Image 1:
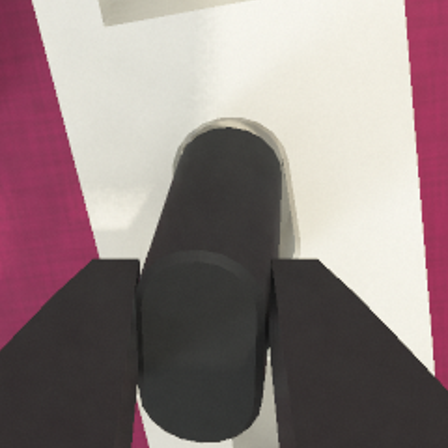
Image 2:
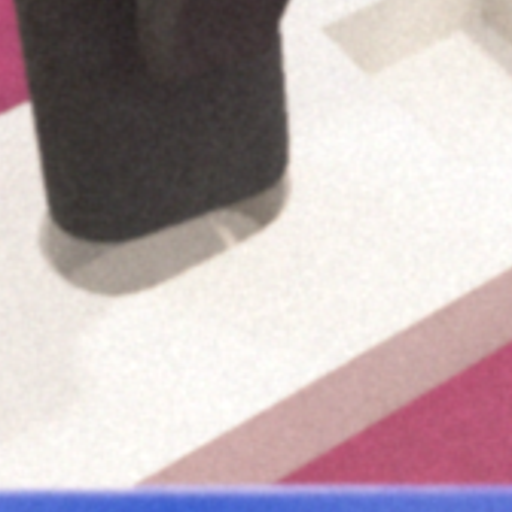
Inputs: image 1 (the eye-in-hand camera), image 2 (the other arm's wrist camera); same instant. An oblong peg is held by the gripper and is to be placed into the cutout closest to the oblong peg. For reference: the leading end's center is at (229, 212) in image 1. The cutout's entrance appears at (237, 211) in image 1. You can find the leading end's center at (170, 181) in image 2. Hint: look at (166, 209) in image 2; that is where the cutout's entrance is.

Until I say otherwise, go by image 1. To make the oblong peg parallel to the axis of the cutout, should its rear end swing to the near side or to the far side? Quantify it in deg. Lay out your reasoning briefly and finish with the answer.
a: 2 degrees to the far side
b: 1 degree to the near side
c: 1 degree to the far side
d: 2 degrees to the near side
Leading end at (229, 212)
30 mm back along its center line: (211, 297)
If it were straight, that would be at (233, 291)
The difference has a component of 4.8 px to the far side
At about 5.31 px/mm, that's 4.8 / 5.31 = 0.9 mm
Its rear end leans asin(0.9 / 30) = 2° that way, so its leading end points to the near side
Answer: d

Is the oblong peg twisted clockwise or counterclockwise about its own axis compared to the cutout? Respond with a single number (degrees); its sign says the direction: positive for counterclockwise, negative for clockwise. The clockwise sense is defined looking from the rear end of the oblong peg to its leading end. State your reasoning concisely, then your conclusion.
Across its leading end, its midline runs from (184, 210) to (274, 215)
Matched to the cutout, that would run from (185, 217) to (274, 207)
So it's rolled about 10° clockwise
Answer: -10

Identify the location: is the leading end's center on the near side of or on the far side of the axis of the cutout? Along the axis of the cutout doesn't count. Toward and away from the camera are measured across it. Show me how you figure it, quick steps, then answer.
Image 1: leading end at (229, 212), cutout at (237, 211)
Image 2: leading end at (170, 181), cutout at (166, 209)
Let g be the gap along the axis, d the offset away from image 1's camera, and s the offset to the right in image 1
s ≈ -1.6 mm
In image 1 it looks 0.2 mm out along the axis: 0.43 g + 0.9 d + 0.01 s = 0.2
In image 2 it looks 3.8 mm out along the axis: 0.66 g - 0.34 d - 0.67 s = 3.8
Solving: g = 3.4 mm, d = -1.4 mm
Answer: Near side

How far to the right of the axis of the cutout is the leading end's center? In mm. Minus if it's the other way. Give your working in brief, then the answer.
Leading end at (229, 212), cutout at (237, 211)
Gap along the axis ≈ 3.4 mm
Pushed straight in, it lands at (229, 204)
Its miss has a component of 8.3 px left
Scale that way ≈ 5.22 px/mm
Offset = 8.3 / 5.22 = 1.6 mm
Answer: -1.6

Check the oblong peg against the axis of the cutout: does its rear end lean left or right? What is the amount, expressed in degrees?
Left, 7 degrees
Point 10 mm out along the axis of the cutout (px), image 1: (239, 234)
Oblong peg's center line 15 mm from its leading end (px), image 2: (160, 99)
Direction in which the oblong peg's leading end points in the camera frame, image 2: [0.07, 0.84, 0.54]
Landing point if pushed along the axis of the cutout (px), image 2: (170, 197)

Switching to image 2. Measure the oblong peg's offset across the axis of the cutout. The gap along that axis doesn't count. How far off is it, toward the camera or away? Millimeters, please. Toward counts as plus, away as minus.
-2.1 mm

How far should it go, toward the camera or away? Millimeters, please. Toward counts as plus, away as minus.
+2.1 mm
